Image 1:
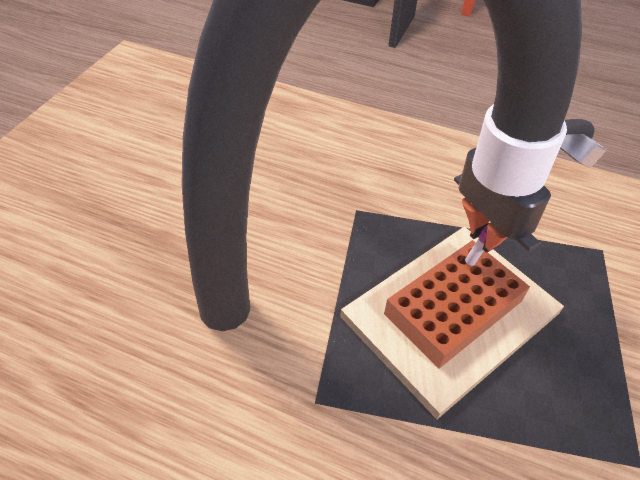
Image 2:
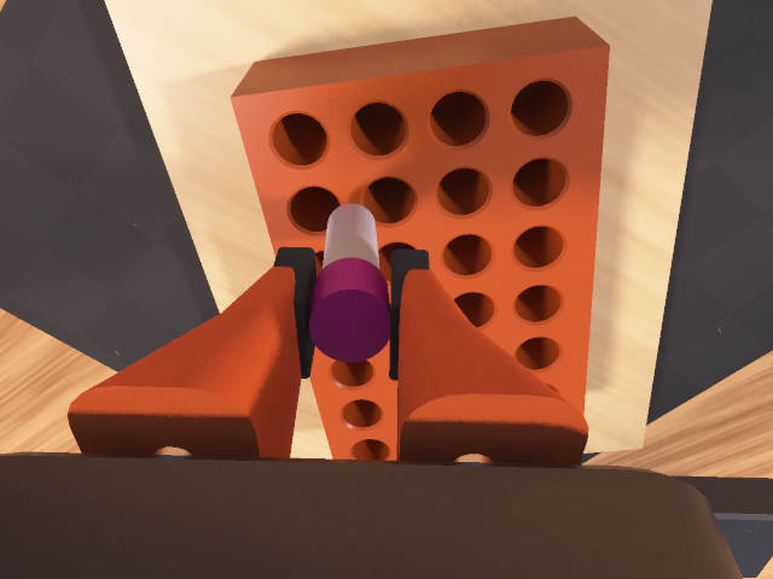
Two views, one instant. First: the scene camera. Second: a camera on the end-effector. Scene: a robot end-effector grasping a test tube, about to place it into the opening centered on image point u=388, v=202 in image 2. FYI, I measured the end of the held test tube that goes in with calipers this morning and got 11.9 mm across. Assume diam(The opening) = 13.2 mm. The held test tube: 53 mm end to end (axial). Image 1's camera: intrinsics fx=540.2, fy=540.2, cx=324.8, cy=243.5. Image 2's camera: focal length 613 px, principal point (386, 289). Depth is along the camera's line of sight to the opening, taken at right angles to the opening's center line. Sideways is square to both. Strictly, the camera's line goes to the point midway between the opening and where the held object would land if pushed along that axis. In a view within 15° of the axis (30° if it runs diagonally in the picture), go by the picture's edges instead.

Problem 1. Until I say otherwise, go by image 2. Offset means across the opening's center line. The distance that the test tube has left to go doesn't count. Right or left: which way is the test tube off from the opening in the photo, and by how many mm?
Left, 9.0 mm
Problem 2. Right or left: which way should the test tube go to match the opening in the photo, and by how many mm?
Right, 9.0 mm
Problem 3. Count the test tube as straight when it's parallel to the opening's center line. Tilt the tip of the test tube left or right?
Right
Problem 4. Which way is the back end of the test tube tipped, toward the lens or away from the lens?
Toward the lens
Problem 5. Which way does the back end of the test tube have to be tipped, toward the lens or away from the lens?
Away from the lens
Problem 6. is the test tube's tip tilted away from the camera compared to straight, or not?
yes
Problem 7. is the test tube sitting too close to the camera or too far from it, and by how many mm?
too far from the camera, 3.5 mm
